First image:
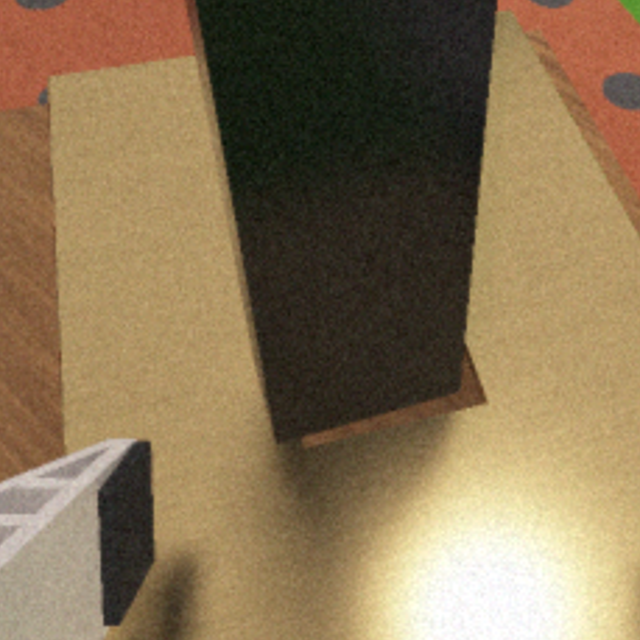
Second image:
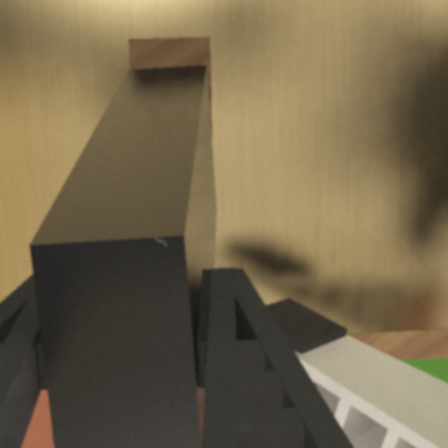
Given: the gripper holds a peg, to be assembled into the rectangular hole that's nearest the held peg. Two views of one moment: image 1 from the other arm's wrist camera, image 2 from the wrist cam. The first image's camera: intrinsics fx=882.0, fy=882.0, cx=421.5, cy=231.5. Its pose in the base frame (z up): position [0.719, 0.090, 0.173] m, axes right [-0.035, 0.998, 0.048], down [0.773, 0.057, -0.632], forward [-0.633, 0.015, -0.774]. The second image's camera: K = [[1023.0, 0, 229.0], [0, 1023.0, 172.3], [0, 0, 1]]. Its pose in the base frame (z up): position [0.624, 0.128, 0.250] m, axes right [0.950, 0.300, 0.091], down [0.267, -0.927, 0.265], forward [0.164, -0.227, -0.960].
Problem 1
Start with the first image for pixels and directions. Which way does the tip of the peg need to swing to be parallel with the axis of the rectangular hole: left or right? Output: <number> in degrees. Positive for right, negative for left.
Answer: -1.3

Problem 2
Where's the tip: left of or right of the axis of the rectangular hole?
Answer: Left

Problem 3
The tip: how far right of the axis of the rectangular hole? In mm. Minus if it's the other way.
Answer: -4.9

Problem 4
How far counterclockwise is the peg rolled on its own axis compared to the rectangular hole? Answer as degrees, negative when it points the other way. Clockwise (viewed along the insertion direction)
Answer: 2.8

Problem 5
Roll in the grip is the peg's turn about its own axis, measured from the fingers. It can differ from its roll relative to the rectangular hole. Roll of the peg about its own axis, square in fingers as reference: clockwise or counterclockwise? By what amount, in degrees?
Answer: Counterclockwise, 2.8 degrees

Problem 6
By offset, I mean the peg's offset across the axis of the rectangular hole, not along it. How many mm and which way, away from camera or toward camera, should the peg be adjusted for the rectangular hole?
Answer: 1.3 mm away from the camera.

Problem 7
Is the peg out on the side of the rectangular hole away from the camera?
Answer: No

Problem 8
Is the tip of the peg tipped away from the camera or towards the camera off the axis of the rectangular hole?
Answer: Towards

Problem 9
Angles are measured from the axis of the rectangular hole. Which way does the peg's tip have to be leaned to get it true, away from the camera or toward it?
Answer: Away
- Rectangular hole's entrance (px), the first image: [385, 382]
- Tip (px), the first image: [356, 378]
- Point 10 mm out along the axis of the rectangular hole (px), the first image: [386, 351]
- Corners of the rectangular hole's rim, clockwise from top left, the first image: [284, 361], [458, 322], [488, 403], [304, 448]
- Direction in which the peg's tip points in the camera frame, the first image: [-0.02, 0.70, 0.72]
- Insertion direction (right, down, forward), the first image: [-0.05, 0.63, 0.77]
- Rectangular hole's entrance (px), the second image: [171, 113]
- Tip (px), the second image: [173, 140]
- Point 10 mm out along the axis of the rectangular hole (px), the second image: [173, 123]
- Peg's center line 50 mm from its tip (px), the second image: [156, 214]
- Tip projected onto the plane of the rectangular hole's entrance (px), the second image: [172, 136]
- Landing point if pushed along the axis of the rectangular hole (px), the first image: [356, 389]

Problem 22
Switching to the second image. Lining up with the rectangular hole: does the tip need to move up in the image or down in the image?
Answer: Up

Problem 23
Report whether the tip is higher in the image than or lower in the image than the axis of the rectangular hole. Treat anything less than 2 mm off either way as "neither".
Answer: Lower
